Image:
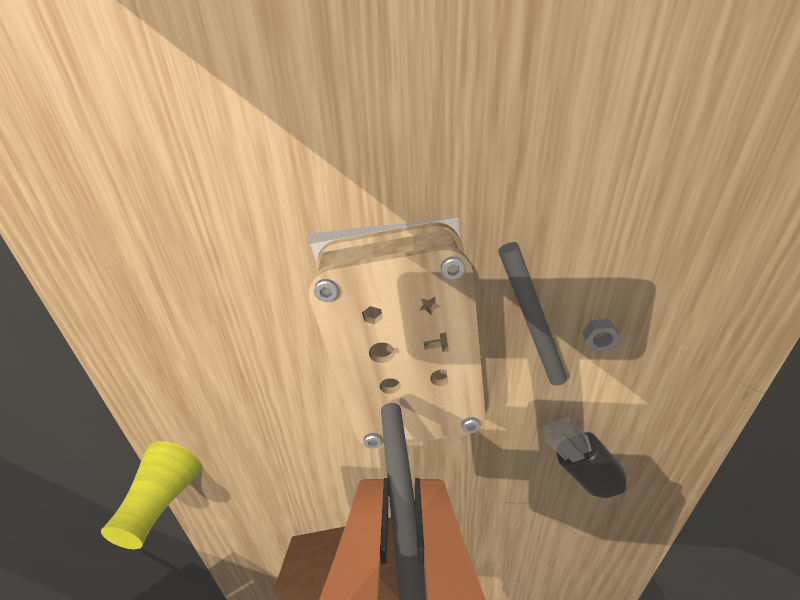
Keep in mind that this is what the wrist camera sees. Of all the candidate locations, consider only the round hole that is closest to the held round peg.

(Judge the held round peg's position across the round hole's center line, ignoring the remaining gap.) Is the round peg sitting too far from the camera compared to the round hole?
Yes

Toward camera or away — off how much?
2.6 mm away from the camera.

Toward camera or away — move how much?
2.6 mm toward the camera.

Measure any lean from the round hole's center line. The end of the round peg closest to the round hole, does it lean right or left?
It leans left.
